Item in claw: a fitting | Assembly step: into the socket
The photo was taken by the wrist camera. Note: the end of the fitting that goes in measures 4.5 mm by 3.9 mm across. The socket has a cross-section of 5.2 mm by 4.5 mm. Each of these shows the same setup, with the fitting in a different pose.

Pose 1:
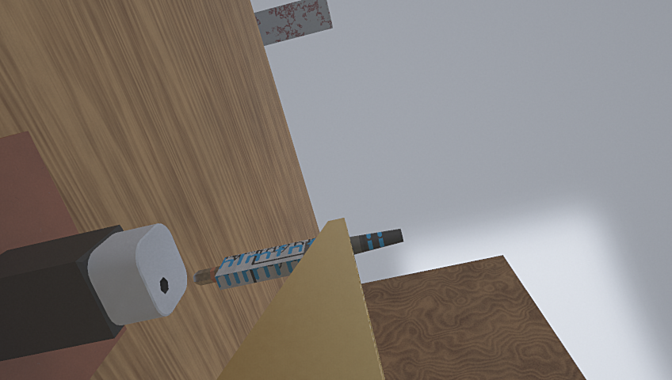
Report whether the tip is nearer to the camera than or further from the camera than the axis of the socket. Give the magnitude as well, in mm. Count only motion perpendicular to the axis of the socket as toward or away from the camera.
0.0 mm

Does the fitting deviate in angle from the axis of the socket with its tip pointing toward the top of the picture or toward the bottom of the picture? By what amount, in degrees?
0°

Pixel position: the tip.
(195, 278)

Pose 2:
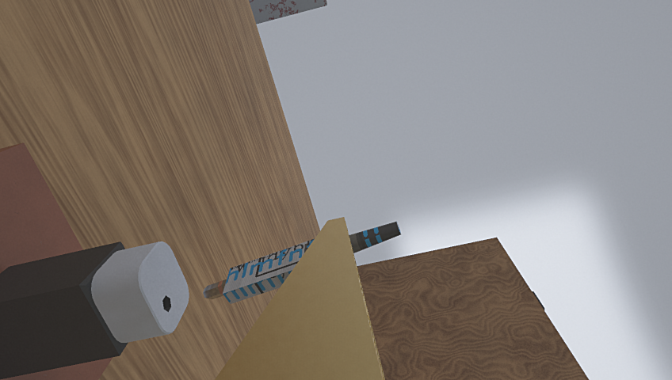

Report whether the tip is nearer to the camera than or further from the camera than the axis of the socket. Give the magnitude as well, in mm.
1.5 mm further

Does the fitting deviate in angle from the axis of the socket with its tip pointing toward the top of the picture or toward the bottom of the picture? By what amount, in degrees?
6° down

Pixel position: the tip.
(205, 293)

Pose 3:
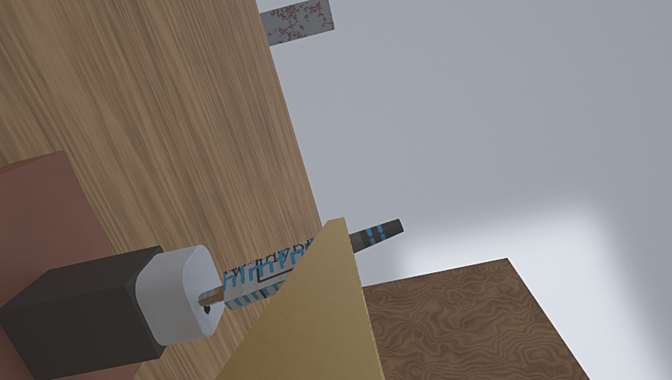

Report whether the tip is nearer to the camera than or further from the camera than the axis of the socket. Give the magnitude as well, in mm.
7.1 mm nearer

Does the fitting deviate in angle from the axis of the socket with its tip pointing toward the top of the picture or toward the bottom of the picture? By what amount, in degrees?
9° down

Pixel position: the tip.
(200, 301)

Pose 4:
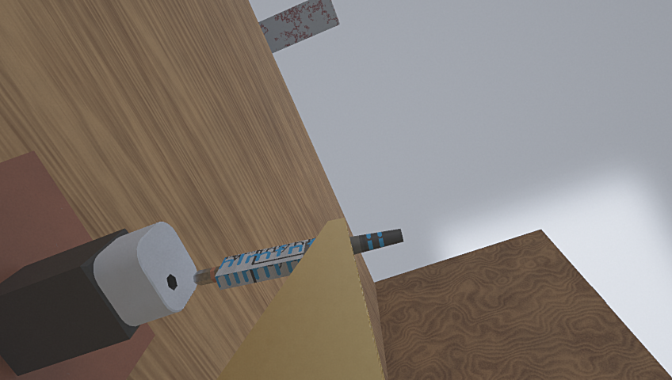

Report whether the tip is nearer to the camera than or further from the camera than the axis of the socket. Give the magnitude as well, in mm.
1.0 mm further

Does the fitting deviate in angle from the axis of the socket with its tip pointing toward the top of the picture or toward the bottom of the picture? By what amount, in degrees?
7° up

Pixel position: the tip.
(195, 278)

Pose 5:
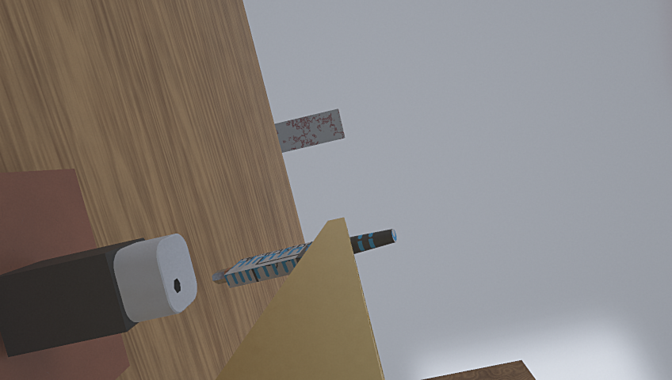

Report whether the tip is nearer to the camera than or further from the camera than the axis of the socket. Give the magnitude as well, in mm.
1.3 mm nearer

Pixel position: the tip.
(215, 278)

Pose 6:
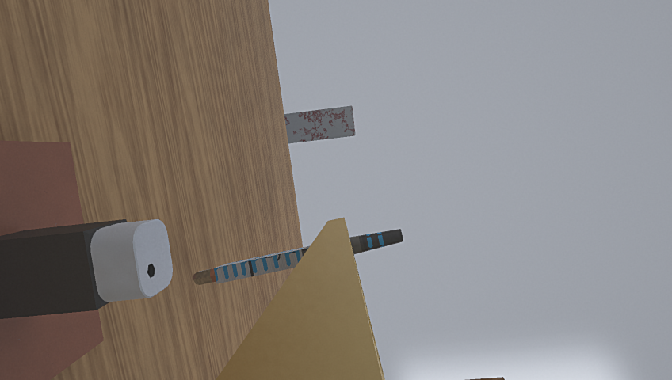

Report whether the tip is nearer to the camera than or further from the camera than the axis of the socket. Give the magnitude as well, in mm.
15.5 mm nearer

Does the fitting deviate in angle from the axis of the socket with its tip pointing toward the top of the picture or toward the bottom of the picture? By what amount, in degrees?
6° down

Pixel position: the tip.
(195, 278)

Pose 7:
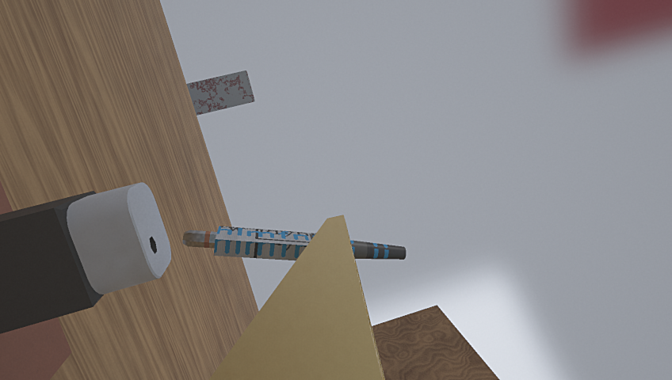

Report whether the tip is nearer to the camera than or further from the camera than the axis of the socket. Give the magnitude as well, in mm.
1.2 mm nearer

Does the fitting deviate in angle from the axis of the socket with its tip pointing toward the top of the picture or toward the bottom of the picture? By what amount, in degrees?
20° up

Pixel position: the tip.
(183, 237)
